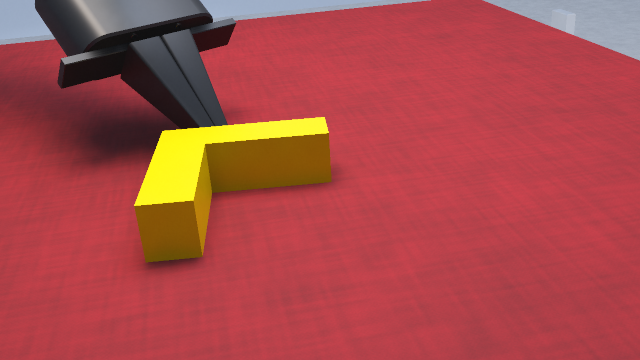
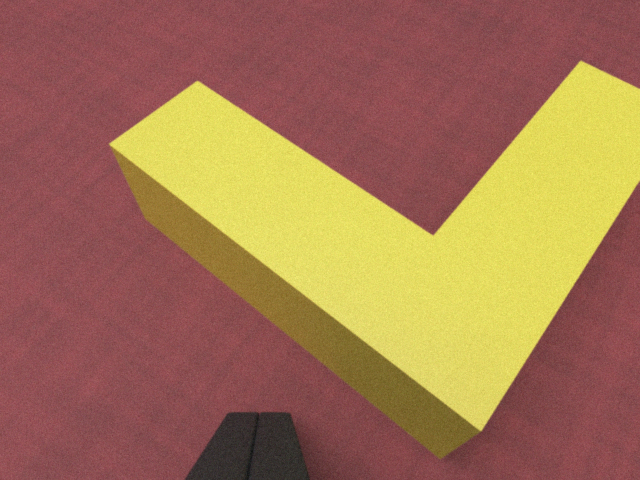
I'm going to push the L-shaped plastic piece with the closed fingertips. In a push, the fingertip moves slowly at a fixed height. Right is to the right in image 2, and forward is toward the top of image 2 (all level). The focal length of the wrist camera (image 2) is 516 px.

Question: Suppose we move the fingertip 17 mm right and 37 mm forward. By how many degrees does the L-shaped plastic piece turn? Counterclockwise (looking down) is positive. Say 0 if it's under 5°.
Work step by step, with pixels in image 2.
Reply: The push goes from (259, 426) to (334, 275).
In image 2, it goes mostly up.
The center of mass is at (413, 235). Projected to the push's height, it's at (406, 255).
The push's line passes left of the center of mass.
Pushing up, left of the center of mass, turns it clockwise.
Answer: -8

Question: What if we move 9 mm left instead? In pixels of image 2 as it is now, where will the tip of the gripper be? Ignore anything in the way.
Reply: (218, 425)
